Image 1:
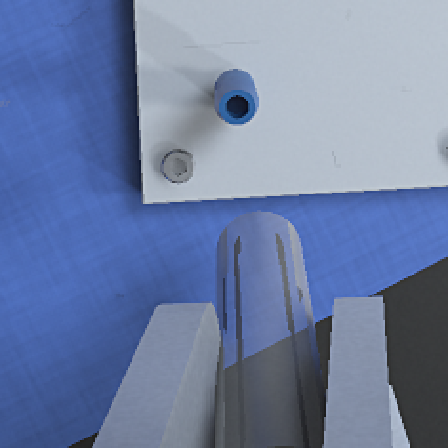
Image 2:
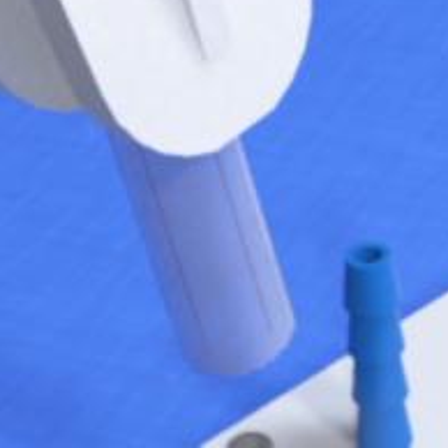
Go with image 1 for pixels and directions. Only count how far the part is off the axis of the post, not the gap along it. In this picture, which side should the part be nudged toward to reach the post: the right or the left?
It should be nudged toward the left.

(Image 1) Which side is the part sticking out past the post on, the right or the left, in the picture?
right

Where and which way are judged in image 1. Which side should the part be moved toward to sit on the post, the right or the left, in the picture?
left

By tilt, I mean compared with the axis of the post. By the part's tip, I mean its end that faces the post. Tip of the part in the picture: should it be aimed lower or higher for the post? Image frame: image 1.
lower

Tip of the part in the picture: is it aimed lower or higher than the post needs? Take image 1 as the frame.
higher

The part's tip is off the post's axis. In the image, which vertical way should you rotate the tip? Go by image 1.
Down

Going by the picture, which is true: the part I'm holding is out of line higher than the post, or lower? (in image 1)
lower

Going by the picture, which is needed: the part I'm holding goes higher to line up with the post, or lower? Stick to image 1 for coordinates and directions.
higher
